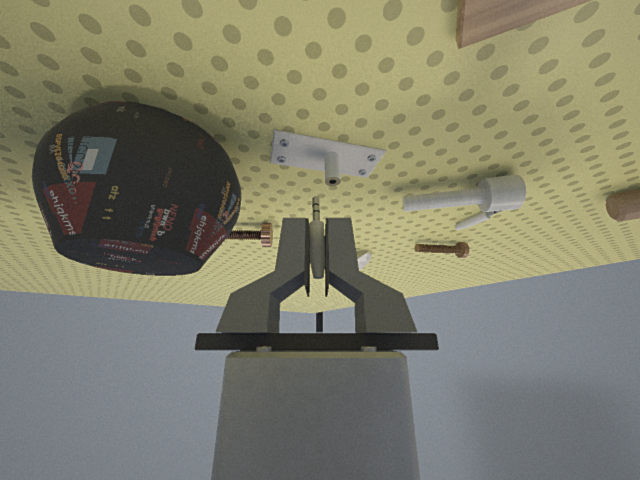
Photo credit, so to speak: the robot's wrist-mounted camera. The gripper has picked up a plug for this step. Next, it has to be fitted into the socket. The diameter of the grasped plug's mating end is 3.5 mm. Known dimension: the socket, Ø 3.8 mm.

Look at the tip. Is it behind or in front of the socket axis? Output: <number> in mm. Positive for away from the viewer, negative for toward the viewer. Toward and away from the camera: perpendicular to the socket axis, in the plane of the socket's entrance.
1
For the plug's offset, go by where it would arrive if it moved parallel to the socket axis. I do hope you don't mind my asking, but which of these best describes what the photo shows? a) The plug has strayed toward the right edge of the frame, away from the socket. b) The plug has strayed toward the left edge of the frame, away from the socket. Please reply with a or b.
b
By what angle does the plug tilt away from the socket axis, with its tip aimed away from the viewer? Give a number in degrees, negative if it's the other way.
1
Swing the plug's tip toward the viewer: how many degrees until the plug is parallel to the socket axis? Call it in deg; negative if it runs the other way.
1
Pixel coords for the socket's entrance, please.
(332, 181)
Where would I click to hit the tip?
(315, 197)
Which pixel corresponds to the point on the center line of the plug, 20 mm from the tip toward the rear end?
(316, 235)
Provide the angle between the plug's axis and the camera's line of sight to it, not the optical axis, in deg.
57
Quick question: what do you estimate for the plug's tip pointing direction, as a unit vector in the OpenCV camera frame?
[-0.04, -0.92, 0.40]
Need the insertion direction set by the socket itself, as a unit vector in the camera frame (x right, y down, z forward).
[-0.01, -0.93, 0.38]
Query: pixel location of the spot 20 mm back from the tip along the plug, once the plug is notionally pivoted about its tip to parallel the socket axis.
(315, 236)
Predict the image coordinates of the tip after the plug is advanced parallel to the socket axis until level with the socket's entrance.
(315, 183)
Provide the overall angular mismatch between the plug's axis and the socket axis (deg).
2
